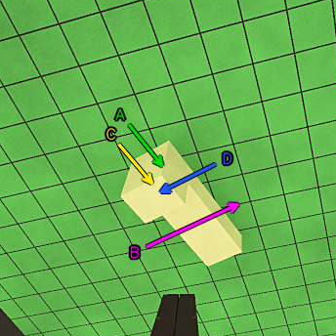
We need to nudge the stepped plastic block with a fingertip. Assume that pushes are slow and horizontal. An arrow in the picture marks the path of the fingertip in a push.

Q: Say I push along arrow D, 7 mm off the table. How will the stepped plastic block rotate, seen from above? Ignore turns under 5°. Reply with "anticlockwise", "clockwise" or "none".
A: anticlockwise
